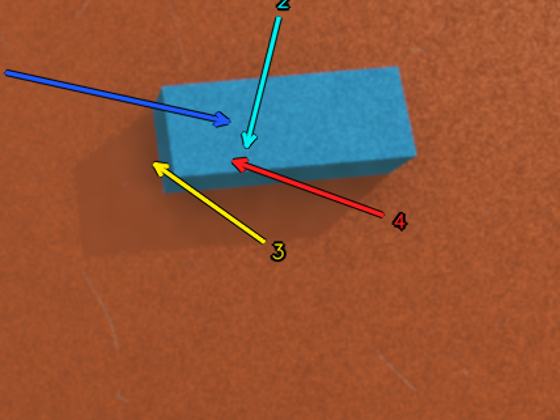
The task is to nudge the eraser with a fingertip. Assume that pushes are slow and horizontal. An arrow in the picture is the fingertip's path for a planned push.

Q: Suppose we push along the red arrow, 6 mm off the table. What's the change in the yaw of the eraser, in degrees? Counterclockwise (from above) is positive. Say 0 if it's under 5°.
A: -13

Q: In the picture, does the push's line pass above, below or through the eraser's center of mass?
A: Below it

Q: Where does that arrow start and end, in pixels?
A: From (382, 214) to (234, 161)
